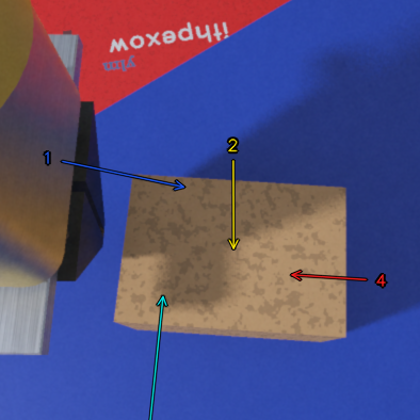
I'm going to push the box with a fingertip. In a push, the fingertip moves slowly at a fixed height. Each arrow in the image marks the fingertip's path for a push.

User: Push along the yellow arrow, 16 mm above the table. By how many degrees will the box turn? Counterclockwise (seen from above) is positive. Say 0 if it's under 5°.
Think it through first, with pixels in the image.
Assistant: The push goes from (233, 160) to (233, 248).
In the image, it goes mostly down.
The center of mass is at (233, 263).
The push's line passes through the center of mass.
Pushing down, through the center of mass, slides it with almost no turn.
Answer: 0
